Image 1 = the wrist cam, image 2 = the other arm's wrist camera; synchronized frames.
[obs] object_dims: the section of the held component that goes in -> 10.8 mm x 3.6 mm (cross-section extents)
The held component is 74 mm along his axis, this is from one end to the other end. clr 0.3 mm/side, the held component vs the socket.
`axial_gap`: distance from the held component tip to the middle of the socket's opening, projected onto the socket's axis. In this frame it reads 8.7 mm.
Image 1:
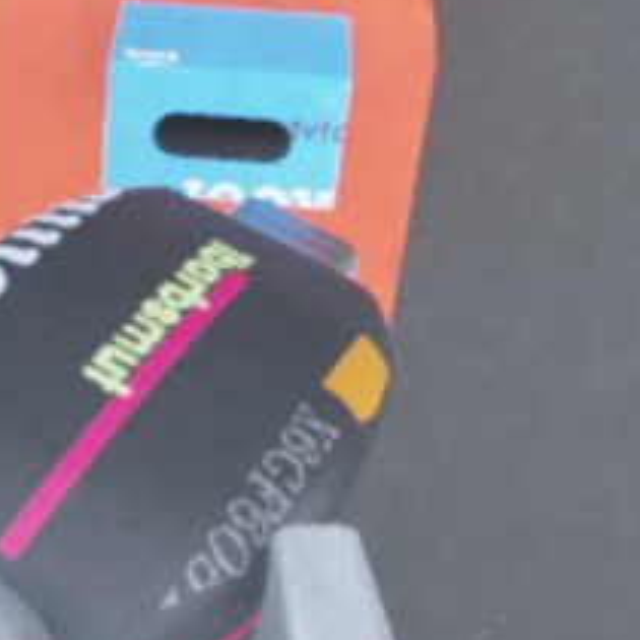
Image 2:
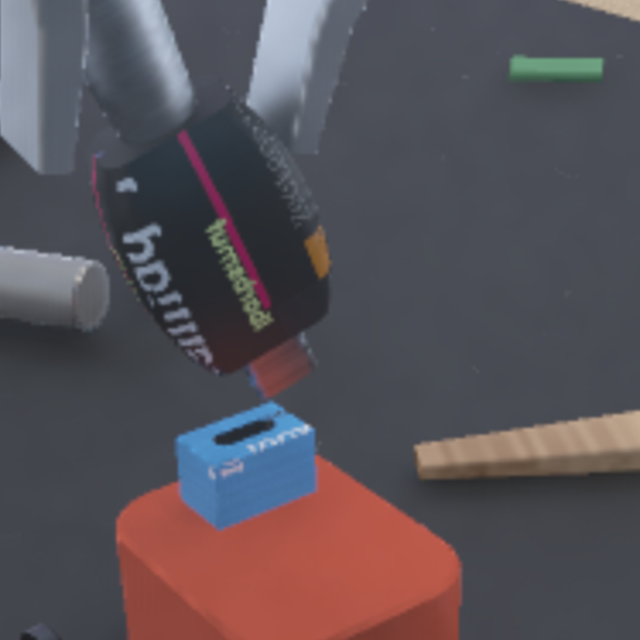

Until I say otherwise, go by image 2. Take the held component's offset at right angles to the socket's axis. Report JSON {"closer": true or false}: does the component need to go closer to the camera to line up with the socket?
{"closer": true}
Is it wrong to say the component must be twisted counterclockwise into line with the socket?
No
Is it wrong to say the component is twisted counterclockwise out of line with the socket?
Yes
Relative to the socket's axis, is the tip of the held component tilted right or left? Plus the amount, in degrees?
Right, 18.8°
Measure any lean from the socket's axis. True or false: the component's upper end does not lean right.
true
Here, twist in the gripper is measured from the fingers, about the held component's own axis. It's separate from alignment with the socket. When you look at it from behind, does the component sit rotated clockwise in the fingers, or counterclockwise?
clockwise
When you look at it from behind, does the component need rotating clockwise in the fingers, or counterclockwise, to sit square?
counterclockwise
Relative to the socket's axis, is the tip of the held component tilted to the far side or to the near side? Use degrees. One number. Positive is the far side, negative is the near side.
11.0
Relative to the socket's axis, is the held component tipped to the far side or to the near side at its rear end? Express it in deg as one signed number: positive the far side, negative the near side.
-11.0
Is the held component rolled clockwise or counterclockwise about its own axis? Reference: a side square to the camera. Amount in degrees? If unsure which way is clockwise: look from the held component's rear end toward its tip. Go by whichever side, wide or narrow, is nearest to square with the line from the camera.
Counterclockwise, 7.8°
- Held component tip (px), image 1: [297, 236]
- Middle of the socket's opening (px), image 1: [222, 138]
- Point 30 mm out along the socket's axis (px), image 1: [201, 352]
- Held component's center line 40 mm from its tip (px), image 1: [46, 523]
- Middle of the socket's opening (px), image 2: [244, 432]
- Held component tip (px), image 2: [287, 379]
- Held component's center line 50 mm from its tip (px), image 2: [157, 118]
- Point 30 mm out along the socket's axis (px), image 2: [233, 259]
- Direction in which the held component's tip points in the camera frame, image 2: [0.36, 0.71, 0.61]
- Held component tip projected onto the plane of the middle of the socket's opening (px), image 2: [289, 427]
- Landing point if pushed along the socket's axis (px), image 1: [298, 180]
